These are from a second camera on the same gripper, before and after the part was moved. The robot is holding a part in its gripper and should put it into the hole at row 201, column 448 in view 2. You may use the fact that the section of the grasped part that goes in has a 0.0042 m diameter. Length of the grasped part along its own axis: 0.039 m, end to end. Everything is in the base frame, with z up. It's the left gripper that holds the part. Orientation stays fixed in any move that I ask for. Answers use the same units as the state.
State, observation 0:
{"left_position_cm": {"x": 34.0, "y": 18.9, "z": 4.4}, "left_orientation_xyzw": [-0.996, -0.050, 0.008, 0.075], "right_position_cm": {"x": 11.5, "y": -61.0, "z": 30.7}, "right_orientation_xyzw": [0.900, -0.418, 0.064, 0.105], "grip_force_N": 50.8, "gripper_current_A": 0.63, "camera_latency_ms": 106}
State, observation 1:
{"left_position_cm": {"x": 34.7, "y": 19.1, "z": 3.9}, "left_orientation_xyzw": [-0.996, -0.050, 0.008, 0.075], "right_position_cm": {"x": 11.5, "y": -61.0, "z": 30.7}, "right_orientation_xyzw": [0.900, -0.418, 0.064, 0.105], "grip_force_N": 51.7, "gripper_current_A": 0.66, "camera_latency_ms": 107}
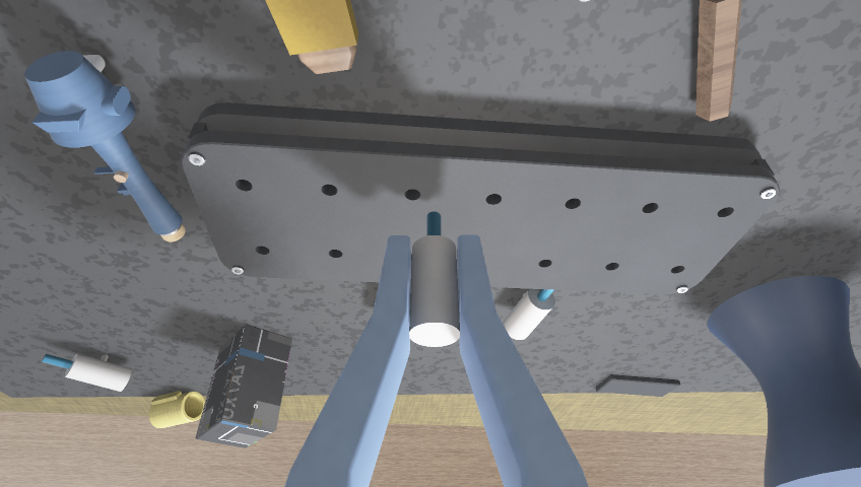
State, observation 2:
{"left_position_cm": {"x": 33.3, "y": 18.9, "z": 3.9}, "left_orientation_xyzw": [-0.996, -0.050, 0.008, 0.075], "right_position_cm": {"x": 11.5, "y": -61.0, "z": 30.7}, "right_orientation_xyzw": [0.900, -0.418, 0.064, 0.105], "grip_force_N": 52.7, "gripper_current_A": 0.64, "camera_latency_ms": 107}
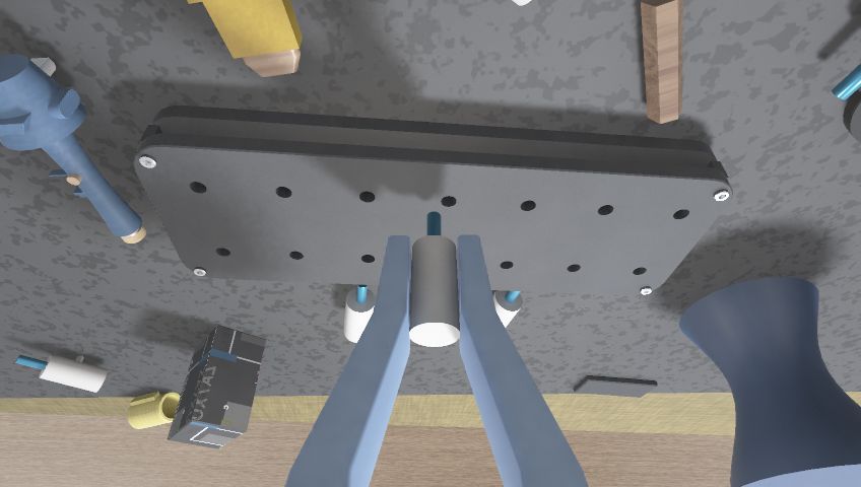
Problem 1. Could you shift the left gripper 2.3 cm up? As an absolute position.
{"x": 33.3, "y": 18.9, "z": 6.2}

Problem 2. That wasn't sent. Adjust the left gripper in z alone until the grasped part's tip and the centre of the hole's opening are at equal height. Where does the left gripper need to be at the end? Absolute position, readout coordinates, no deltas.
{"x": 33.3, "y": 18.9, "z": 3.4}

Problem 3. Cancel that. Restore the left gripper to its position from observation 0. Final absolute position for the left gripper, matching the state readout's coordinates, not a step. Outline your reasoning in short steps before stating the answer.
Now at {"x": 33.3, "y": 18.9, "z": 3.9}
Move by {"x": 0.7, "y": 0.0, "z": 0.5}
x: 33.3 + 0.7 = 34.0
y: 18.9 + 0.0 = 18.9
z: 3.9 + 0.5 = 4.4
Final answer: {"x": 34.0, "y": 18.9, "z": 4.4}
